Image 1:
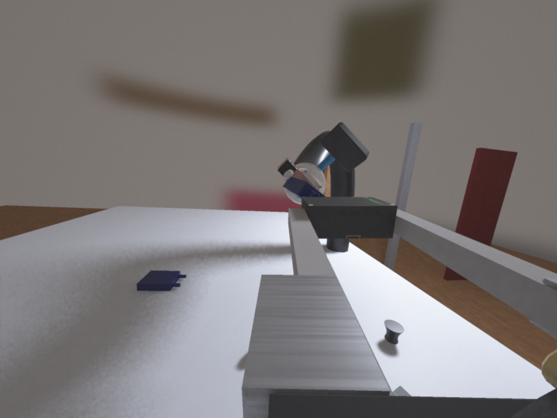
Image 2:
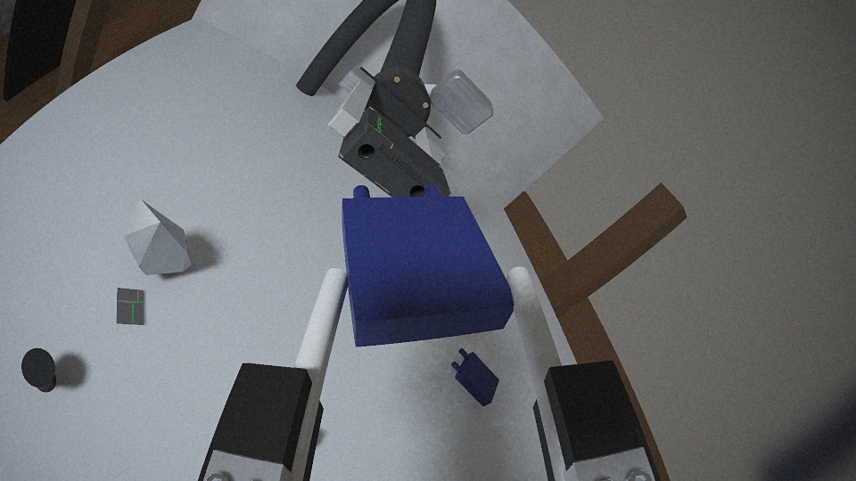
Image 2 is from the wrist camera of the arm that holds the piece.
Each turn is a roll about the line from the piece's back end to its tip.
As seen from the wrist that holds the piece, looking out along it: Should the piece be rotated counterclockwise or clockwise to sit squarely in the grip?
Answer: Counterclockwise

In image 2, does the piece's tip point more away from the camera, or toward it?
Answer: Away

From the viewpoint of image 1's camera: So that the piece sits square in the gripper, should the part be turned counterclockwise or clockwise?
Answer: Clockwise

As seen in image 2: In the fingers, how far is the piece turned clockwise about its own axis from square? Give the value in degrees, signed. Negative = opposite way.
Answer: 10

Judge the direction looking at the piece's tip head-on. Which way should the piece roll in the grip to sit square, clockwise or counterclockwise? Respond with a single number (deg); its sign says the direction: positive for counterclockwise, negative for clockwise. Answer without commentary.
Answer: -10
